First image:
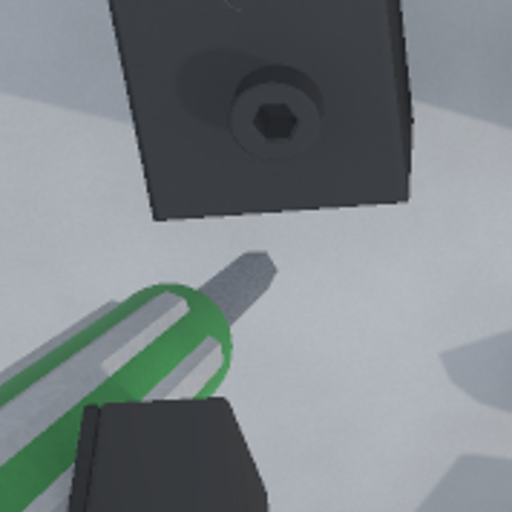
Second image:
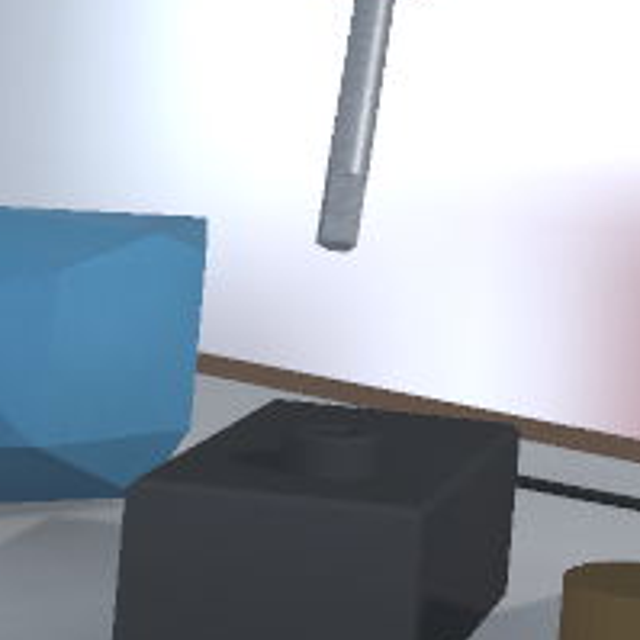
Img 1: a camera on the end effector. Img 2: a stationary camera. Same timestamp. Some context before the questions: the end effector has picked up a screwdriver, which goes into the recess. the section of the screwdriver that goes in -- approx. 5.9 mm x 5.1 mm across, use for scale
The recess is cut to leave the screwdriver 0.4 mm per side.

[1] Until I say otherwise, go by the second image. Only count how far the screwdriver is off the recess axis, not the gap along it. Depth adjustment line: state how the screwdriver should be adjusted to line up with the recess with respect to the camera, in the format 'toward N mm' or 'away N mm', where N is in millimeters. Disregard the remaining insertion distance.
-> away 7 mm
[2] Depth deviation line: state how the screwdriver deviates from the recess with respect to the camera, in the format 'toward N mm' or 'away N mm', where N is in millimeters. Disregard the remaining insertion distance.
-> toward 7 mm
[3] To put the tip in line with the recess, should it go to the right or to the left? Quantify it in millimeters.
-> Right, 2 mm
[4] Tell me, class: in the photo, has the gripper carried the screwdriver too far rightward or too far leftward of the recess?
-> It has carried it too far leftward.
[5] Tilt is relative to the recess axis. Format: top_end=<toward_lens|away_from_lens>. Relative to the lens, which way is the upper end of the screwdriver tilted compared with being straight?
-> top_end=away_from_lens
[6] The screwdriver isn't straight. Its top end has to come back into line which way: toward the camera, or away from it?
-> toward
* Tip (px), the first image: (256, 270)
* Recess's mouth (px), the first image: (274, 123)
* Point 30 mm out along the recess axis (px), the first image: (246, 241)
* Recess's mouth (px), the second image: (331, 429)
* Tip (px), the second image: (335, 246)
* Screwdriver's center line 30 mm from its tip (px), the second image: (366, 50)
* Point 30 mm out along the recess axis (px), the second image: (350, 219)
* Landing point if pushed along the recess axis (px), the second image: (319, 437)
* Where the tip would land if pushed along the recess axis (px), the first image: (279, 163)
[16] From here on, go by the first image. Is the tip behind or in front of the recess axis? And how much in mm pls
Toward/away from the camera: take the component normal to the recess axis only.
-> Behind, 7 mm
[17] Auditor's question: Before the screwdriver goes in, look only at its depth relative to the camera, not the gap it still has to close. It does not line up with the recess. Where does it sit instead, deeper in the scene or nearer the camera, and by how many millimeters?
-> Deeper in the scene, 7 mm
